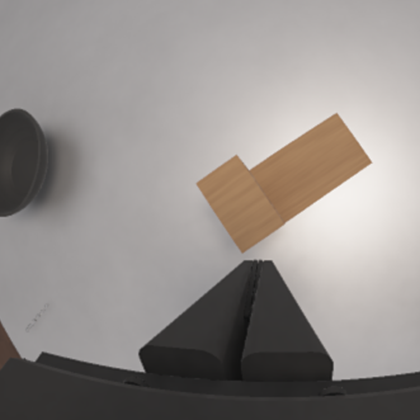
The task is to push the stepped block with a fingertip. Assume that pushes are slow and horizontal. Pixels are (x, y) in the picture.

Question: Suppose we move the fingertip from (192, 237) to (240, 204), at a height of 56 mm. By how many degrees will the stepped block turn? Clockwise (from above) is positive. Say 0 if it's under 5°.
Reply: 0

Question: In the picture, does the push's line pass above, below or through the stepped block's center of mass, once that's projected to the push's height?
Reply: Through it

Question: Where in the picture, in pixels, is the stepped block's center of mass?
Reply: (270, 192)

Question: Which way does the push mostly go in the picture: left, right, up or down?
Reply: right
